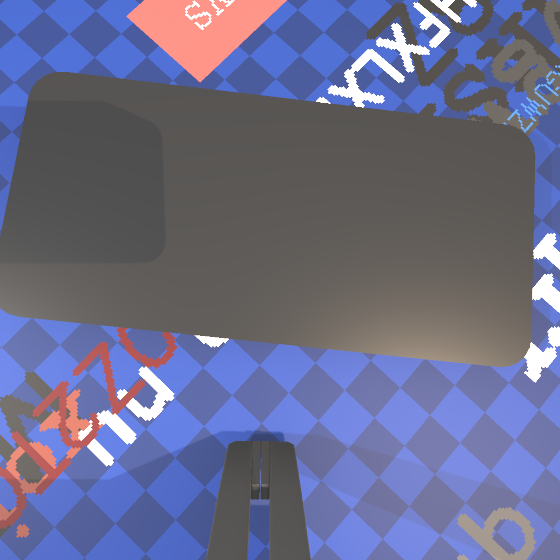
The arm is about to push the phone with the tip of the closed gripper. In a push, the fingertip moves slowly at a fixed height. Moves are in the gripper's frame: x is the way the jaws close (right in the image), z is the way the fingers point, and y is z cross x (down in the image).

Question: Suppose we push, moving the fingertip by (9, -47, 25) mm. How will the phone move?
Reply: It slides, and turns counterclockwise by about 10° (seen from above).
